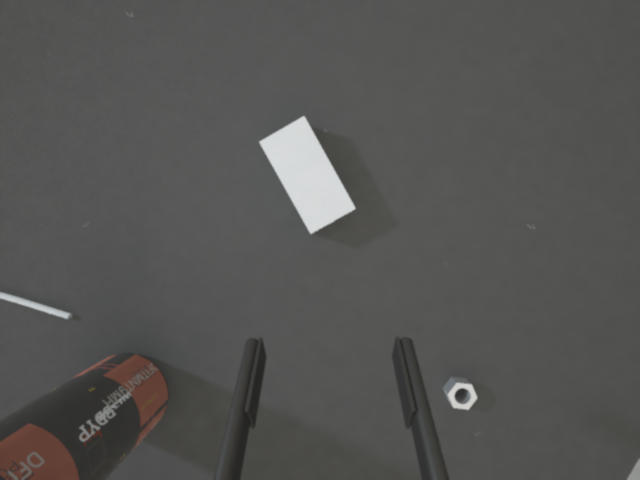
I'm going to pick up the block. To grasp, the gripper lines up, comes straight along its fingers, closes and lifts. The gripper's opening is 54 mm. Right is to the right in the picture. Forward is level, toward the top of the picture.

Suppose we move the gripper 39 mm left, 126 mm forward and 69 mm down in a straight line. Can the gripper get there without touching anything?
Yes.
